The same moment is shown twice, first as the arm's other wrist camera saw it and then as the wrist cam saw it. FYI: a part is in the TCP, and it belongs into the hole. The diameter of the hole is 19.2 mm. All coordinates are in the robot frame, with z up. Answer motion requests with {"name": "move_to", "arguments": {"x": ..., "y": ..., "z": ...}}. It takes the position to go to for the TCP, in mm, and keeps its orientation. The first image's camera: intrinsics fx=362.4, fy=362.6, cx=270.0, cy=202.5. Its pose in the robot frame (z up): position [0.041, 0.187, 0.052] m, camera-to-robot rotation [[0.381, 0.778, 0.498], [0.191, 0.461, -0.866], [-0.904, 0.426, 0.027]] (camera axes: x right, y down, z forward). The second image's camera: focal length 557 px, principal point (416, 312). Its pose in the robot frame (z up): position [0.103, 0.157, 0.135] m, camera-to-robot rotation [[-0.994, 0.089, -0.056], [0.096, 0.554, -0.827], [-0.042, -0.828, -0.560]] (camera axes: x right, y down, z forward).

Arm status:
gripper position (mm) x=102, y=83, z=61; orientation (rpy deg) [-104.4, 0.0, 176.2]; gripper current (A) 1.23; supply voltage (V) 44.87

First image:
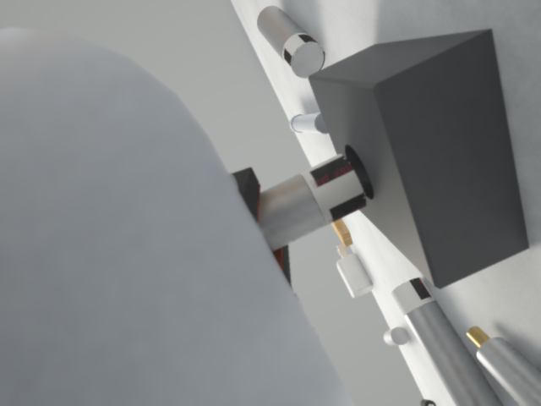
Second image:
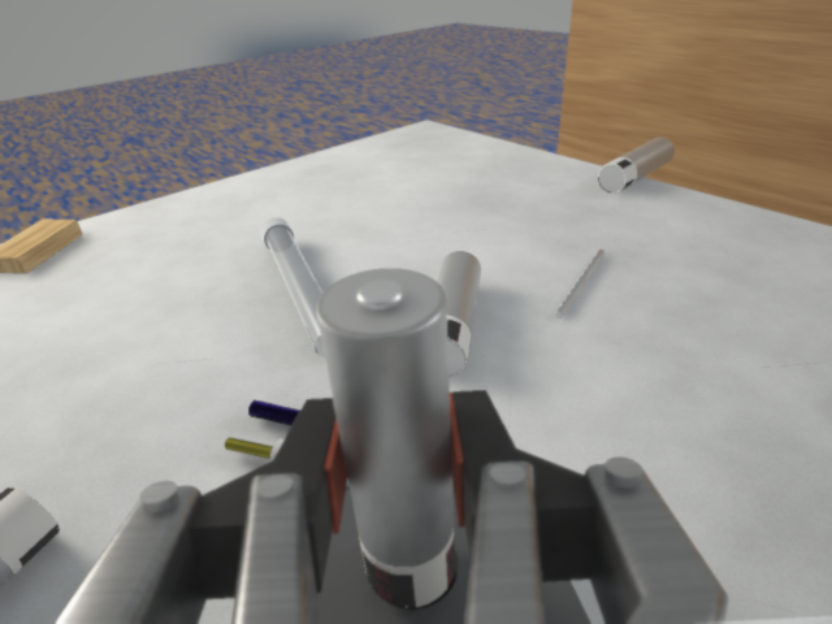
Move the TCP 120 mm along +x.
{"name": "move_to", "arguments": {"x": 222, "y": 83, "z": 61}}
